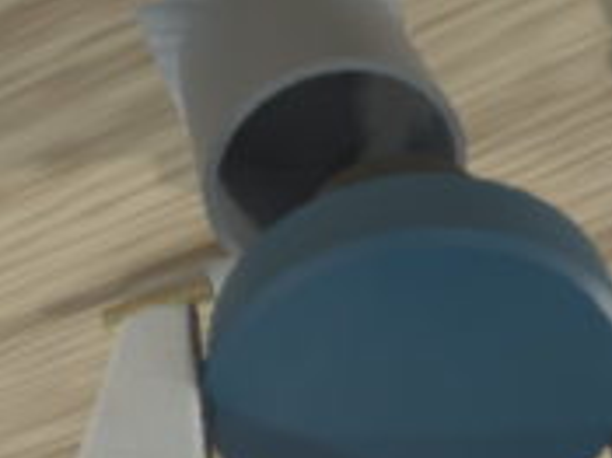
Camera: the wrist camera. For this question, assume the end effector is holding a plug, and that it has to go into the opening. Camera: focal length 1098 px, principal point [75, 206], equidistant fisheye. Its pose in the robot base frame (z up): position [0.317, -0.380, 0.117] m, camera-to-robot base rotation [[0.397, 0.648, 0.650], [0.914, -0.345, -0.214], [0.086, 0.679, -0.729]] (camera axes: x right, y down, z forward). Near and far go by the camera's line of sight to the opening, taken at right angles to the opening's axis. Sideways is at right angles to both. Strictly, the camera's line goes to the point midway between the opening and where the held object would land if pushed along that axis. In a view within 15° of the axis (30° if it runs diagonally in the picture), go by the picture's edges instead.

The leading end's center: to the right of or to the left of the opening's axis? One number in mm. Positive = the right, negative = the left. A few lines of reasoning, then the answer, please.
Leading end at [400, 239], opening at [338, 180]
Gap along the axis ≈ 11.4 mm
Pushed straight in, it lands at [374, 179]
Its miss has a component of 33.9 px to the right
Scale that way ≈ 8.86 px/mm
Offset = 33.9 / 8.86 = 3.8 mm
Answer: 3.8

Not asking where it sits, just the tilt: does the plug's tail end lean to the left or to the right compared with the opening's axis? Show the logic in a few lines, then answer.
Leading end at [400, 239]
20 mm back along its center line: [418, 373]
If it were straight, that would be at [455, 370]
The difference has a component of 35.3 px to the left
At about 11.01 px/mm, that's 35.3 / 11.01 = 3.2 mm
Its tail end leans asin(3.2 / 20) = 9° that way, so its leading end points to the right
Answer: left

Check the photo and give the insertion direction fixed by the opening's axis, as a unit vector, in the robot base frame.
[0.16, 0.00, -0.99]

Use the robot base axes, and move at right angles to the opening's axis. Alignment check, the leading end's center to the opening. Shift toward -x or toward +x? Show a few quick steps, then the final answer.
Move to the right ≈ -3.8 mm, along [-0.05, 1.00, -0.01]
Move away from the viewer ≈ -1.8 mm, along [0.99, 0.05, 0.16]
x: -3.8 × -0.05 + -1.8 × 0.99 = -1.6 mm
Answer: -x

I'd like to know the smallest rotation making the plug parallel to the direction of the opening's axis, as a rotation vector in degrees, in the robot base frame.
[-9, 3, -1]

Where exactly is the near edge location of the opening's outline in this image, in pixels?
[294, 82]

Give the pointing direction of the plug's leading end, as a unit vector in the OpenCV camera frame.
[0.15, -0.58, 0.80]
